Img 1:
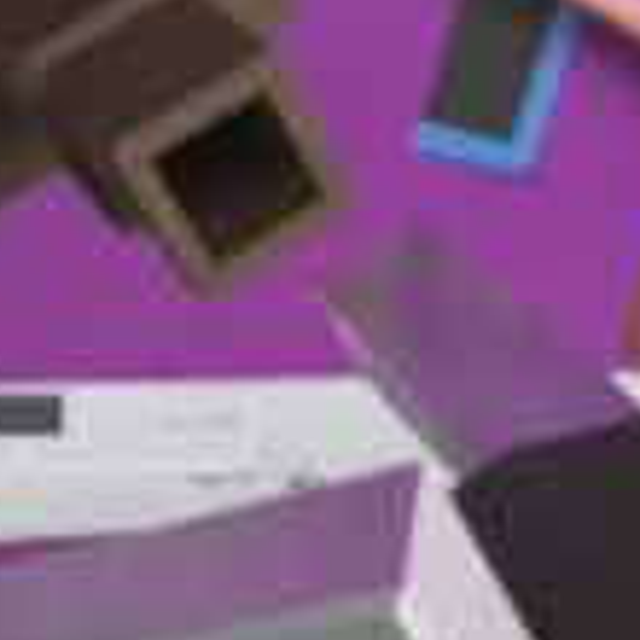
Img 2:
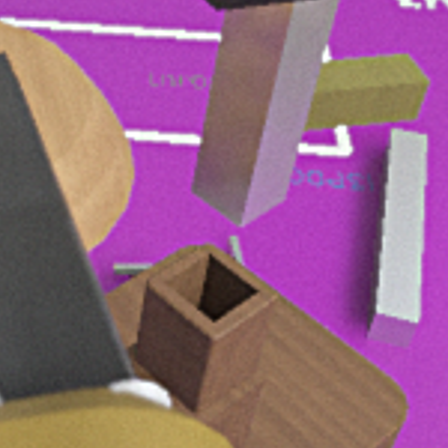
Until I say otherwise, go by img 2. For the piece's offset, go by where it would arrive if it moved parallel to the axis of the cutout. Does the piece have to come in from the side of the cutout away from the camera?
No
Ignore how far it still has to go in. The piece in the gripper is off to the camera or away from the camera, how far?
To the camera, 3.7 mm.
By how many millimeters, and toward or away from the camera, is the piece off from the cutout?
3.7 mm toward the camera.
